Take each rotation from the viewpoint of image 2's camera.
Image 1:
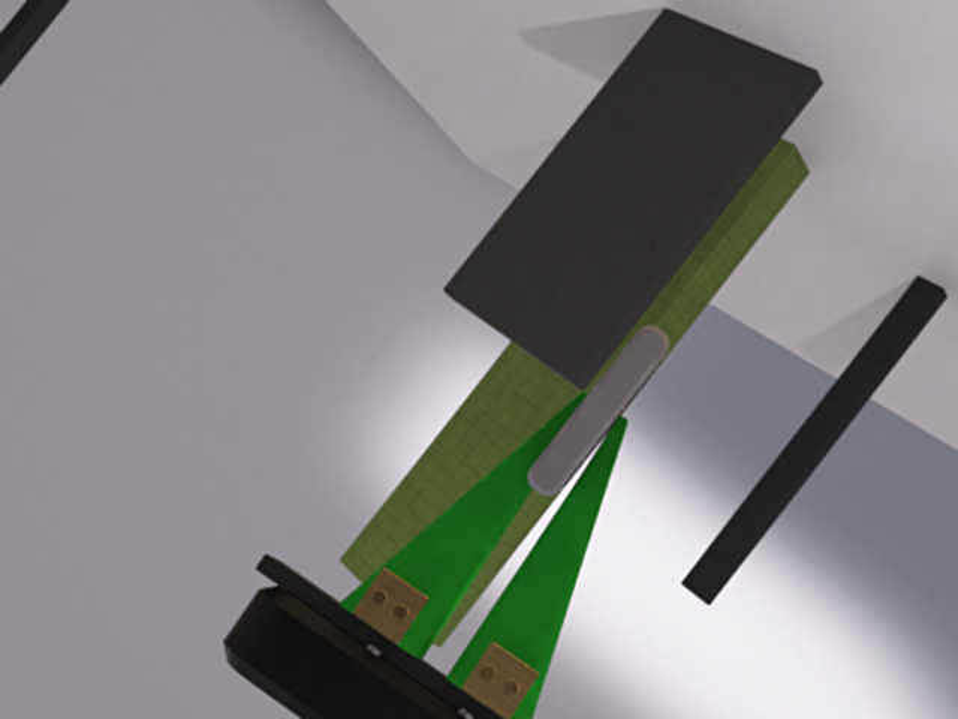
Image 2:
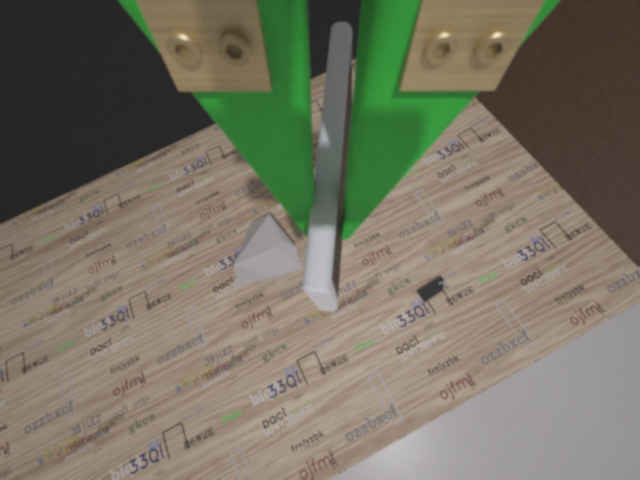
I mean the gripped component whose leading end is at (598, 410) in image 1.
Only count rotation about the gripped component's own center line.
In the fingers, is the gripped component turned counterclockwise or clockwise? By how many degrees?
5° counterclockwise
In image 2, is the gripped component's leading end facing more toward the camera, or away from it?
away
